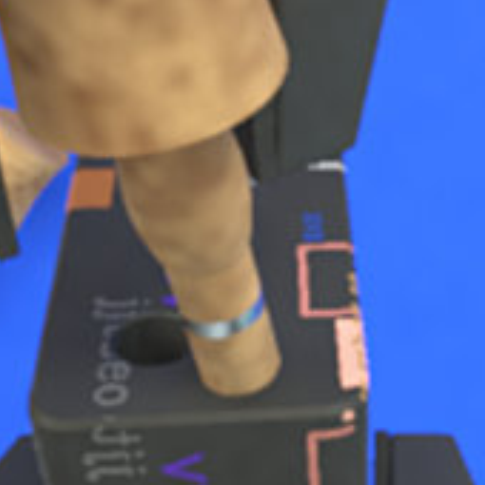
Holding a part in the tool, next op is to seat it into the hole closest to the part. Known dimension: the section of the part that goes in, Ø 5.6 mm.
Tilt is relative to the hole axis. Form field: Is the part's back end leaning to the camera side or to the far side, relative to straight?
The back end leans 3.0° to the camera side.
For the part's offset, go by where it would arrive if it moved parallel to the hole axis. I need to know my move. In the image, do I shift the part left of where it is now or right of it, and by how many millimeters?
Left of it, 5.9 mm
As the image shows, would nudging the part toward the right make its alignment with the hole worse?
Yes
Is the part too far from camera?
No
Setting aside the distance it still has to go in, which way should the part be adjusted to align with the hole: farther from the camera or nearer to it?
Farther
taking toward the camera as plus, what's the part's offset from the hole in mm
+5.4 mm
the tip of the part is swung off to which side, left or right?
right
